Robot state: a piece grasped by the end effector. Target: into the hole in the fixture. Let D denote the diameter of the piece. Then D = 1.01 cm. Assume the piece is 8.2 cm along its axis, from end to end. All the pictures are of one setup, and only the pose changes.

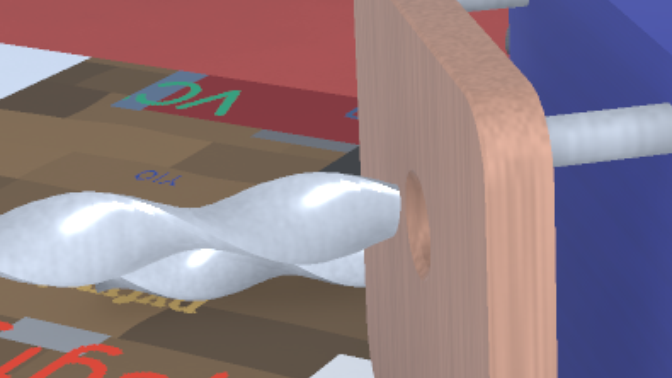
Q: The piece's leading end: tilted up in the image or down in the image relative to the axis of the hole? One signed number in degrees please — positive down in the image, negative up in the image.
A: 2
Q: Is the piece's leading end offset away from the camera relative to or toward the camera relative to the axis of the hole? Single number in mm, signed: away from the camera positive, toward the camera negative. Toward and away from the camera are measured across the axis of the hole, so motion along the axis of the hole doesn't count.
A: 2
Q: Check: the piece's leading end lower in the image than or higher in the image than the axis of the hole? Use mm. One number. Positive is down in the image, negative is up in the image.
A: -2
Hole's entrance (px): (417, 225)
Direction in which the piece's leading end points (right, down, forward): [0.97, -0.06, 0.24]

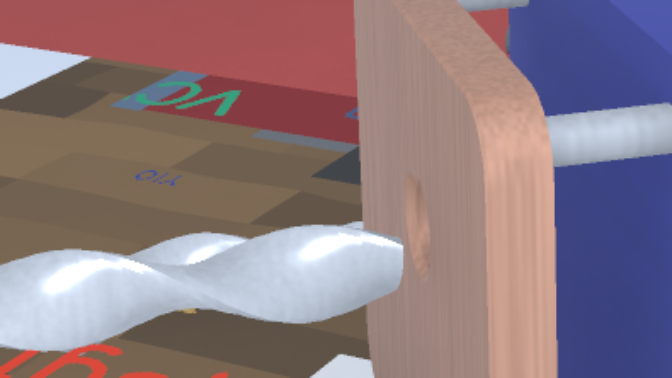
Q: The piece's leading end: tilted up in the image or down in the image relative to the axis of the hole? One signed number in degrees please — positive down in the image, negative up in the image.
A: 1
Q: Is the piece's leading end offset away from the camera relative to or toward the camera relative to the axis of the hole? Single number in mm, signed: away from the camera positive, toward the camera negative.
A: -9
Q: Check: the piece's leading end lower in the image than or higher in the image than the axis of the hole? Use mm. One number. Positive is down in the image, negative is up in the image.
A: 4
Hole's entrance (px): (417, 225)
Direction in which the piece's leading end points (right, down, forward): [0.96, -0.06, 0.26]

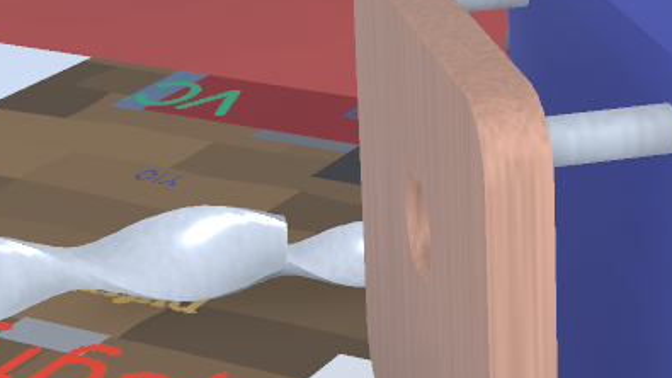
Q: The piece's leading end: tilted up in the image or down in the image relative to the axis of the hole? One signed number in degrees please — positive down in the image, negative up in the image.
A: 0
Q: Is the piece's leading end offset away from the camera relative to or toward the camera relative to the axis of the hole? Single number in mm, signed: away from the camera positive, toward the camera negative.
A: 0
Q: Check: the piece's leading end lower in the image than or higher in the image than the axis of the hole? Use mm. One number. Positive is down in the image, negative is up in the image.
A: 0
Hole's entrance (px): (417, 225)
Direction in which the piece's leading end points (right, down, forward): [0.96, -0.09, 0.26]

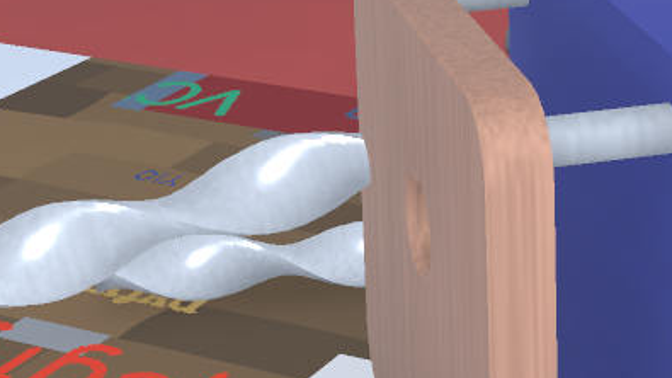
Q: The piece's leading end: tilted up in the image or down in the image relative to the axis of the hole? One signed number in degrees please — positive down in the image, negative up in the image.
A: -10
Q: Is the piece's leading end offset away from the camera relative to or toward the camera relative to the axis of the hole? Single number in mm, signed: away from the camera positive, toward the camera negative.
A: -3
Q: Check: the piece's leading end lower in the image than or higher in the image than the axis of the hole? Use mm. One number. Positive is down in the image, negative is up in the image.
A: -8
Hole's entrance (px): (417, 225)
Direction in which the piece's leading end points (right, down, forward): [0.94, -0.27, 0.21]

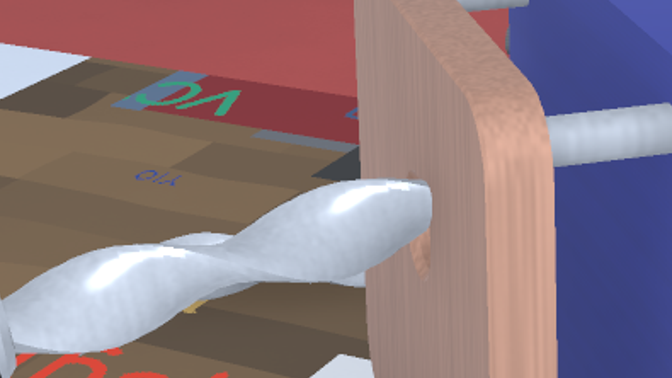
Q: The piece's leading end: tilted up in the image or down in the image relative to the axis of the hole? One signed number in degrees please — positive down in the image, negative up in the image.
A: -9
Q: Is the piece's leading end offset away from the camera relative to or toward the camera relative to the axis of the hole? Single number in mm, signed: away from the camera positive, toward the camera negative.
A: -6
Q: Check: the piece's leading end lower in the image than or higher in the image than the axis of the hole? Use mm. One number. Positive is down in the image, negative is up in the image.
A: -2
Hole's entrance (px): (417, 225)
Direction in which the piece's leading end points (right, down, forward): [0.91, -0.23, 0.34]

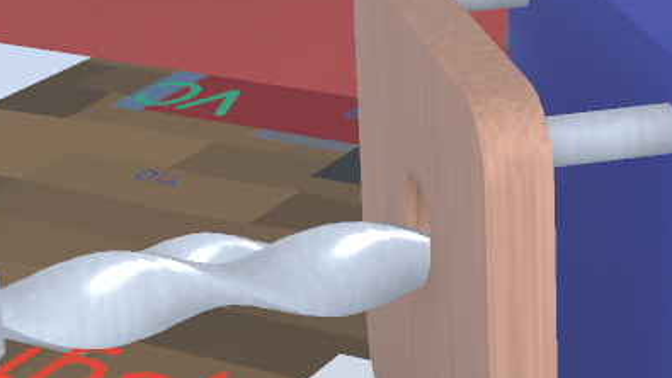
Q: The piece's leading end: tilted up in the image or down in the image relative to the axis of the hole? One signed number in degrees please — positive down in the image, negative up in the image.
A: 0
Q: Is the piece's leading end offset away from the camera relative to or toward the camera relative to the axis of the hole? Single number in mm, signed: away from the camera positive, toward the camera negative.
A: -2
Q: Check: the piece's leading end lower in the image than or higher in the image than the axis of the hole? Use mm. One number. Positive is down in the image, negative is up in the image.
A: 4
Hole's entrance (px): (417, 225)
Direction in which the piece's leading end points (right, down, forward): [0.96, -0.09, 0.26]

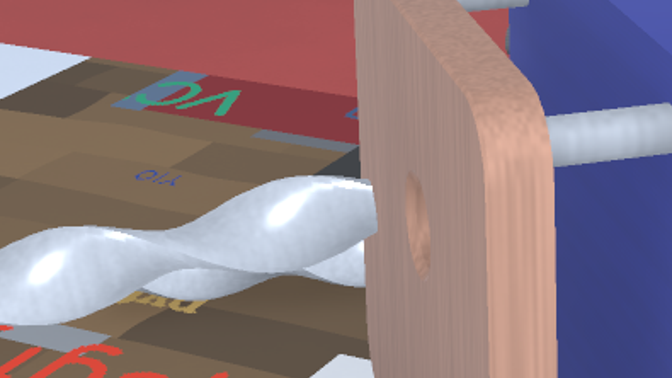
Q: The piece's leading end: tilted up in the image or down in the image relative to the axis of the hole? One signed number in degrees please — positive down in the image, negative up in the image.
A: -5
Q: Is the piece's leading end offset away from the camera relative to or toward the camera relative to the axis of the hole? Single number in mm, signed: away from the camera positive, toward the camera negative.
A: -1
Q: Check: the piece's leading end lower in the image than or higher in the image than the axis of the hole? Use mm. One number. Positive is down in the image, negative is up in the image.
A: -3
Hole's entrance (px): (417, 225)
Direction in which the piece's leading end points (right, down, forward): [0.97, -0.20, 0.15]

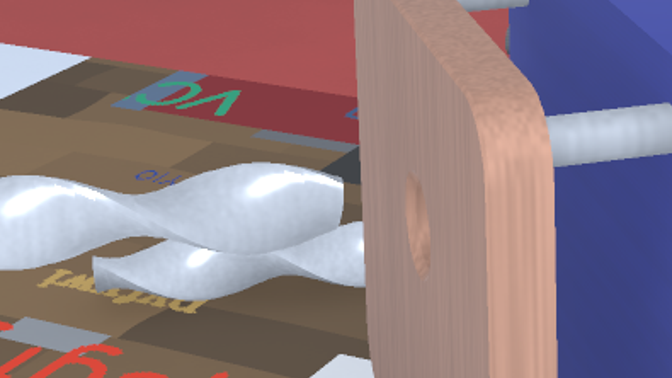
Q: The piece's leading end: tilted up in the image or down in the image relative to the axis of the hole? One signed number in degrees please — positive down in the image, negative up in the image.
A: 3
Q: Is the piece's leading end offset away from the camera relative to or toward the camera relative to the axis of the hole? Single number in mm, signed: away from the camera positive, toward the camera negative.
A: 3
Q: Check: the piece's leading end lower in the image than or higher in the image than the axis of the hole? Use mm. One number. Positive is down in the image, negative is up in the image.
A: -3
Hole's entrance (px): (417, 225)
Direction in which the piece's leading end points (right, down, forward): [0.97, -0.03, 0.25]
